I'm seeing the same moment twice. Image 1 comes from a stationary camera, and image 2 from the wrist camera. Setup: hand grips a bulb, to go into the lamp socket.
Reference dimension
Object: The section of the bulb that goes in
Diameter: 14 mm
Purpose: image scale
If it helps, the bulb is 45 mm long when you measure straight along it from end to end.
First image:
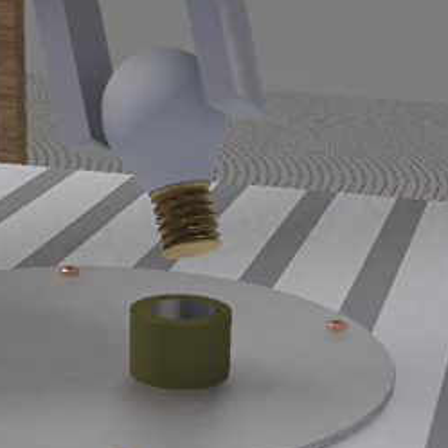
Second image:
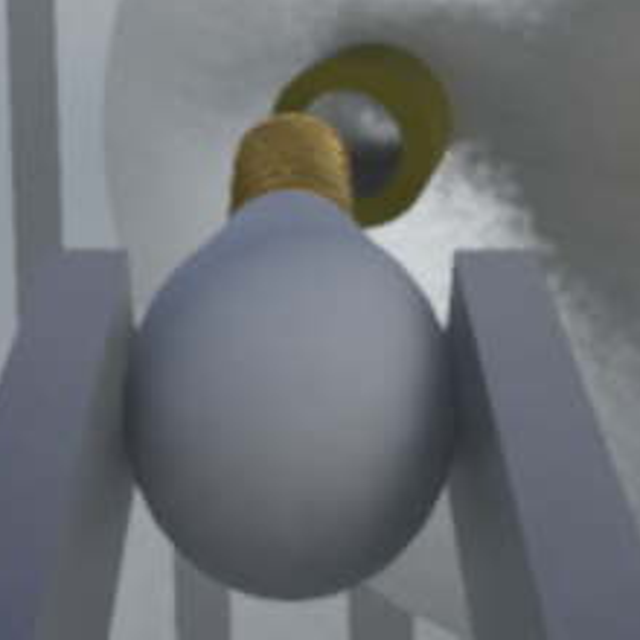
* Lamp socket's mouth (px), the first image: [181, 309]
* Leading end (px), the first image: [192, 251]
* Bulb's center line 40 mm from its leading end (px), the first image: [156, 73]
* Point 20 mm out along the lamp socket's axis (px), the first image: [183, 221]
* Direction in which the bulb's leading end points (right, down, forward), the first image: [0.20, 0.98, 0.01]
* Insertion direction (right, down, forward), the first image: [-0.03, 0.90, 0.44]
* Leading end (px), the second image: [290, 159]
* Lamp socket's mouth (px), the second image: [347, 145]
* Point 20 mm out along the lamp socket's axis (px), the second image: [296, 194]
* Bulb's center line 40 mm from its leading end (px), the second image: [290, 499]
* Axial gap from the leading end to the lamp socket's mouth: 14.1 mm
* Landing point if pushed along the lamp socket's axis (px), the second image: [327, 128]
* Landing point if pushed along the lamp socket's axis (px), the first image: [191, 313]
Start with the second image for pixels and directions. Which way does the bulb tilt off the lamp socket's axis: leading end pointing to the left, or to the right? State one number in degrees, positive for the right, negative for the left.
-19.1
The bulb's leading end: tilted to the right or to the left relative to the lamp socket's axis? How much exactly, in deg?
Left, 19.1 deg
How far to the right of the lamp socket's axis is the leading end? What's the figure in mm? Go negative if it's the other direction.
-2.9
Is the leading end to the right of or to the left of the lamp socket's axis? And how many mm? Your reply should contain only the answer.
Left, 2.9 mm
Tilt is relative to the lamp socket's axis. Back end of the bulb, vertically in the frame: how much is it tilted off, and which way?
20.6°, down
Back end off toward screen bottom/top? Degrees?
Toward screen bottom, 20.6°
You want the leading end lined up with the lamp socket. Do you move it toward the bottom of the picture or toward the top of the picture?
Down
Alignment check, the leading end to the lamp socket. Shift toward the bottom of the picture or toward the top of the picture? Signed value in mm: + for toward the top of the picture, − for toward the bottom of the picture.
-1.9
